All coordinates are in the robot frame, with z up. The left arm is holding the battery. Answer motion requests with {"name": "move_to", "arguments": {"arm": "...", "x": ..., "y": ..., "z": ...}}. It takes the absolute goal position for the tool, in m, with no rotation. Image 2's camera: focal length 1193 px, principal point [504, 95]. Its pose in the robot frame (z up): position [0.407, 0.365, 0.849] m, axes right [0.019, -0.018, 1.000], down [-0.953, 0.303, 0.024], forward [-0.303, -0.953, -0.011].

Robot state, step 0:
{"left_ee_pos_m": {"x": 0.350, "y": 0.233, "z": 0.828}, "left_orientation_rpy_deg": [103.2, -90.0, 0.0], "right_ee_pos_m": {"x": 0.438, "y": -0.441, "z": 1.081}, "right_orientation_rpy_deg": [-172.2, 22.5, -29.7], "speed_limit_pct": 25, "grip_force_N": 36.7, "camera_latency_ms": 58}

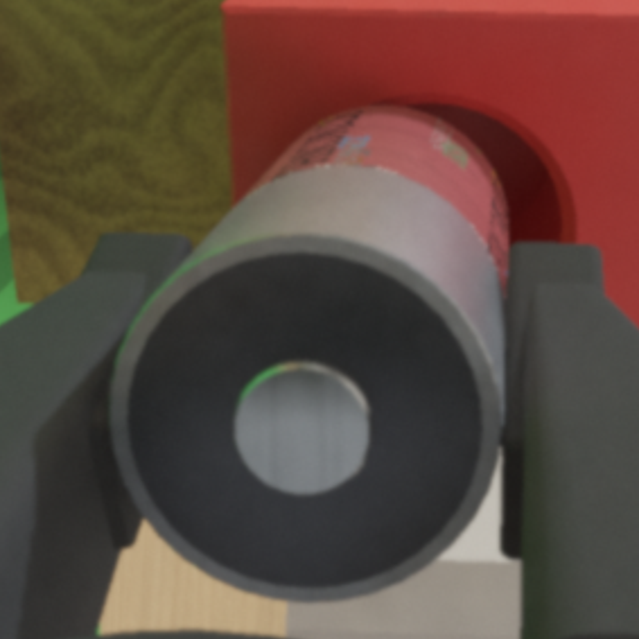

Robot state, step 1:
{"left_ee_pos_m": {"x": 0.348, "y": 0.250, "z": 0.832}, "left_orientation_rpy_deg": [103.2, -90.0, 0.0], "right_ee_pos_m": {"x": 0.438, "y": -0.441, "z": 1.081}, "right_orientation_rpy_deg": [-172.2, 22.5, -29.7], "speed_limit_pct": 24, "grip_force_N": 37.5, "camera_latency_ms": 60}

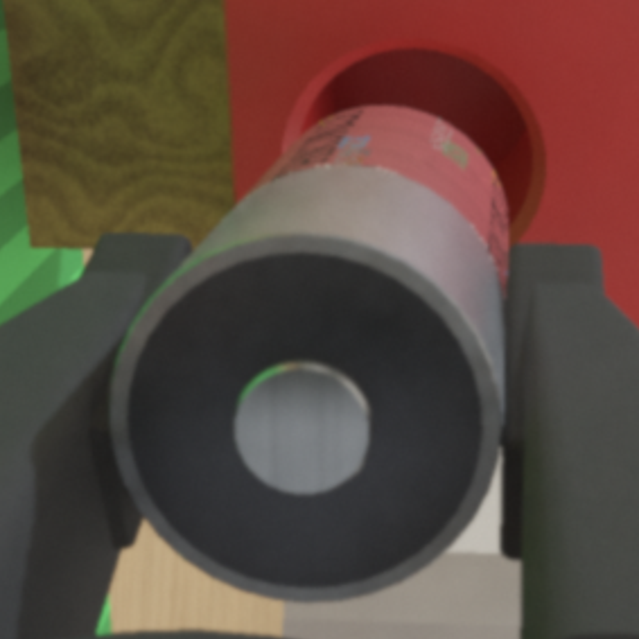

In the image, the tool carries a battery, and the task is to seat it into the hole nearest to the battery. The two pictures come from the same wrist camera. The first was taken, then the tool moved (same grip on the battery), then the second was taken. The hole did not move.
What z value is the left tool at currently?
0.832 m
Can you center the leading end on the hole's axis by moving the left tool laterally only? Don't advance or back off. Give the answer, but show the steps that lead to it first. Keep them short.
Now at {"x": 0.348, "y": 0.250, "z": 0.832}
Move by {"x": 0.001, "y": 0.000, "z": 0.002}
x: 0.348 + 0.001 = 0.349
y: 0.250 + 0.000 = 0.250
z: 0.832 + 0.002 = 0.834
Answer: {"name": "move_to", "arguments": {"arm": "left", "x": 0.349, "y": 0.250, "z": 0.834}}
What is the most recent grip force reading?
37.5 N
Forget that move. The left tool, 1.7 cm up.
{"name": "move_to", "arguments": {"arm": "left", "x": 0.348, "y": 0.250, "z": 0.849}}
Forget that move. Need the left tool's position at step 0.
{"x": 0.350, "y": 0.233, "z": 0.828}
